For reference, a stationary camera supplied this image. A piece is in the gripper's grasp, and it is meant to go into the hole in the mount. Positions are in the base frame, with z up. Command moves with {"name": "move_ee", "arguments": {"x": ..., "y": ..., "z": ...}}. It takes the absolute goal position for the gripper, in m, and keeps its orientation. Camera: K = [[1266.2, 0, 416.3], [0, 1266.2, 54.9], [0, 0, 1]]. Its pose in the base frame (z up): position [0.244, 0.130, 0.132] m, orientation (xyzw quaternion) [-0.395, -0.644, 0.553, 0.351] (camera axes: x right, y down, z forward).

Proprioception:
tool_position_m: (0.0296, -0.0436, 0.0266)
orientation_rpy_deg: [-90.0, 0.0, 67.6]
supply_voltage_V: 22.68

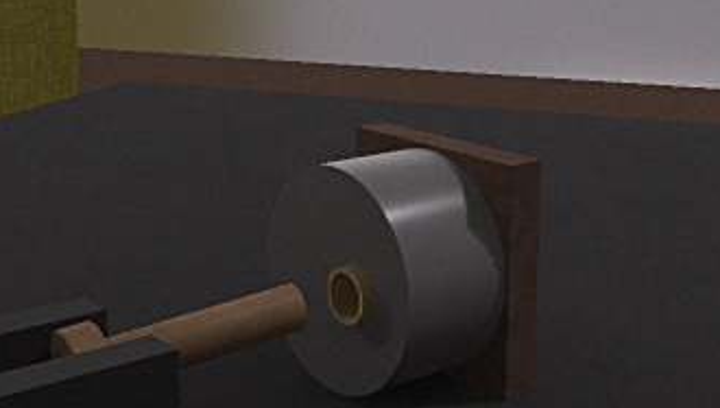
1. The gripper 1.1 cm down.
{"name": "move_ee", "arguments": {"x": 0.0296, "y": -0.0436, "z": 0.0156}}
